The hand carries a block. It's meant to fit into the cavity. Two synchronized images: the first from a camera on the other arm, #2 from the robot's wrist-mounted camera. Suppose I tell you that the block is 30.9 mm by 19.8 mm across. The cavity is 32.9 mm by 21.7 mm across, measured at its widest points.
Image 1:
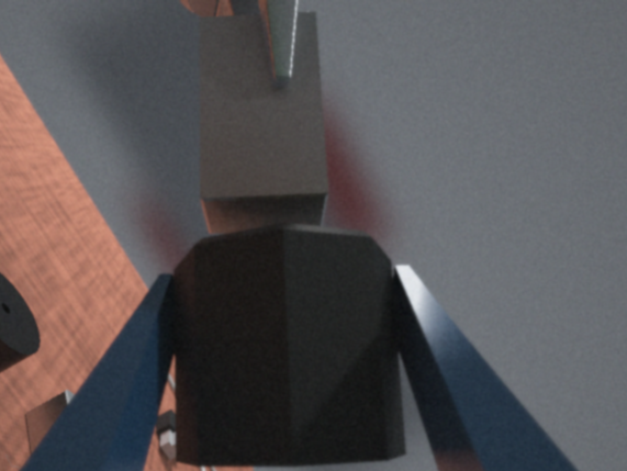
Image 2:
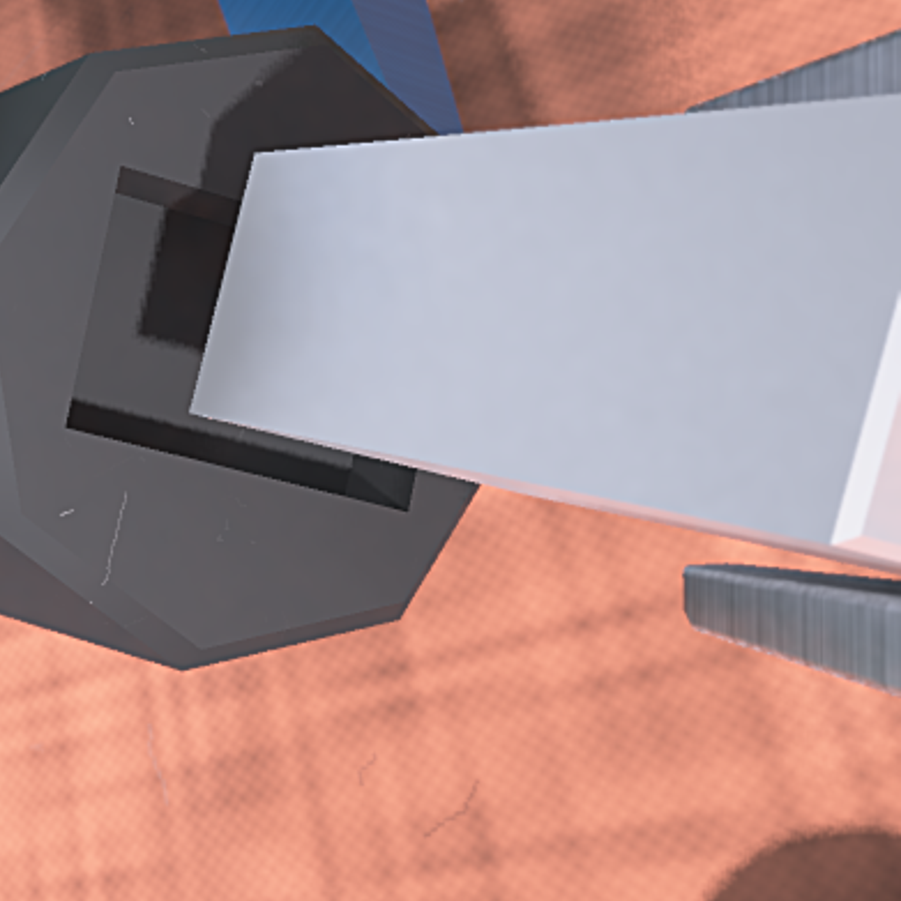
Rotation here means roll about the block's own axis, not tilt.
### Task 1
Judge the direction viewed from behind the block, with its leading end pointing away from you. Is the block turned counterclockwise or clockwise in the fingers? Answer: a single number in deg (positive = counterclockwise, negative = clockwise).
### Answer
-13.6

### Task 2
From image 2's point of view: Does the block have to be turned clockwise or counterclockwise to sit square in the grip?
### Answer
Counterclockwise

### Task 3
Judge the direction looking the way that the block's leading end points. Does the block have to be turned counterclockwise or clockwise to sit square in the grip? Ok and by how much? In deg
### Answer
13.6° counterclockwise

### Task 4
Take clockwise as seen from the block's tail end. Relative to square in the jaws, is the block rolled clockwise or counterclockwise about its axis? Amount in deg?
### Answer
13.6° clockwise
